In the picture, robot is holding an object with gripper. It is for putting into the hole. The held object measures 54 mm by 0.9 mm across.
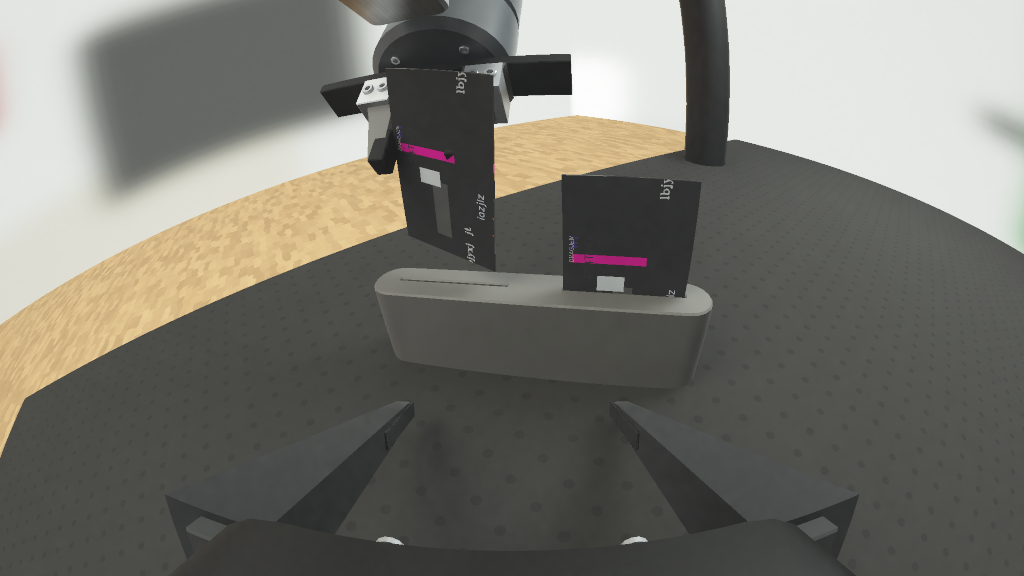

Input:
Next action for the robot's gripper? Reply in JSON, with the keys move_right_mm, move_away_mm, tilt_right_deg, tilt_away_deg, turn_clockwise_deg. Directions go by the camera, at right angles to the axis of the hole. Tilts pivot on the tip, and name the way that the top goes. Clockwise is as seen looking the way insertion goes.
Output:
{"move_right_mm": -1.3, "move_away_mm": -8.7, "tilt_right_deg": -2, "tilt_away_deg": 11, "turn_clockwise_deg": -19}

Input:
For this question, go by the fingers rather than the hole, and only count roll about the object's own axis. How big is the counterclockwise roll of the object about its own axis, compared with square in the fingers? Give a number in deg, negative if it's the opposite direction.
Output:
-24
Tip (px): [449, 252]
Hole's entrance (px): [451, 281]
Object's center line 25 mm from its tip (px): [444, 207]
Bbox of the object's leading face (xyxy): [410, 235, 493, 271]
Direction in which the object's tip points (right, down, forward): [-0.01, 0.74, 0.67]
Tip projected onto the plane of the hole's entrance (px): [452, 272]
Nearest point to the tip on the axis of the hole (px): [447, 260]
